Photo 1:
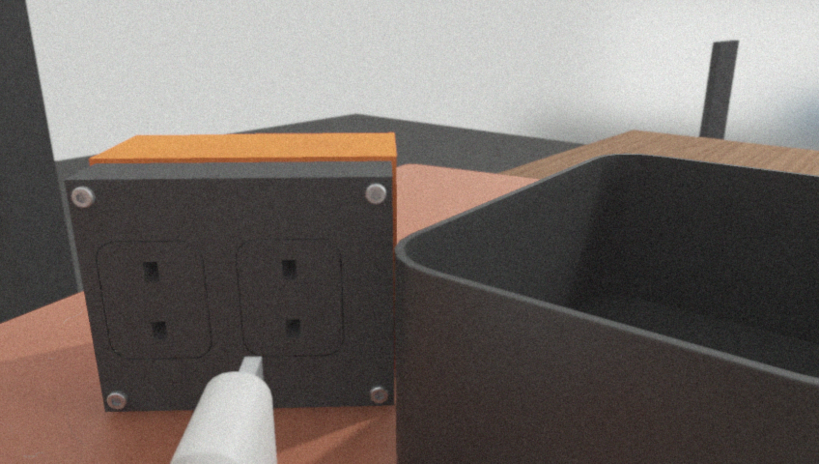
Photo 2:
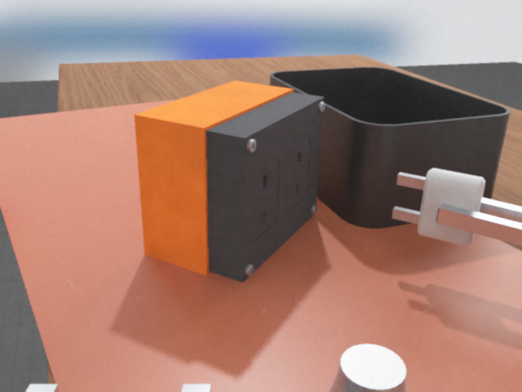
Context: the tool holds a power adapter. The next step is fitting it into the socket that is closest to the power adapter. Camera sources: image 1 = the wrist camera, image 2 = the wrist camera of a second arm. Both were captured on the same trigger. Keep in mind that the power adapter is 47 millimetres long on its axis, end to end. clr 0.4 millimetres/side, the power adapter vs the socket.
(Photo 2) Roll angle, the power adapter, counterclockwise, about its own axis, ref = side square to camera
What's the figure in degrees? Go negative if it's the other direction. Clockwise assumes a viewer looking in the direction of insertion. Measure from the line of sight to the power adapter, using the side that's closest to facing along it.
+23.4
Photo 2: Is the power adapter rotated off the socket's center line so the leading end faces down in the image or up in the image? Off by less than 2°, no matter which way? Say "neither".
neither
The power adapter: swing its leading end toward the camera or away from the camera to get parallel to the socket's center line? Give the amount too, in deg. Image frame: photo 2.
0.0°
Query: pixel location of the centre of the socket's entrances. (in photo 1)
(291, 299)
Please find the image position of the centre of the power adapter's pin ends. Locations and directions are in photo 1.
(257, 405)
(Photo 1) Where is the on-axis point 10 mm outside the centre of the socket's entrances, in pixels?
(287, 312)
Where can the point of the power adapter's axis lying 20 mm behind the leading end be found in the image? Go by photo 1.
(241, 457)
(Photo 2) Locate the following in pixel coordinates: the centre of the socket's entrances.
(298, 173)
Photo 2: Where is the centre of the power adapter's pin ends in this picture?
(395, 195)
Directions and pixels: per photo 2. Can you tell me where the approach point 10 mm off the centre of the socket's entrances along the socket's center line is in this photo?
(312, 177)
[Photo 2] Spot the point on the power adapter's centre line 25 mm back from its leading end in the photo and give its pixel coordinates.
(438, 204)
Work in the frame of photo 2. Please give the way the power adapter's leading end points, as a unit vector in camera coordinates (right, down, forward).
[-0.88, -0.21, 0.42]
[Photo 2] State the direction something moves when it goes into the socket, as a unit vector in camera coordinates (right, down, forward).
[-0.88, -0.21, 0.42]
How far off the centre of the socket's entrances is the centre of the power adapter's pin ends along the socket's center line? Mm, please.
63.5 mm
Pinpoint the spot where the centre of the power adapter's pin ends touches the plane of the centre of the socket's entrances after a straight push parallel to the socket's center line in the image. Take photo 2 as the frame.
(298, 174)
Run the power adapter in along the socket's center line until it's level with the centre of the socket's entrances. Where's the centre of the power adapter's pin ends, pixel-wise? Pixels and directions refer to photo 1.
(291, 300)
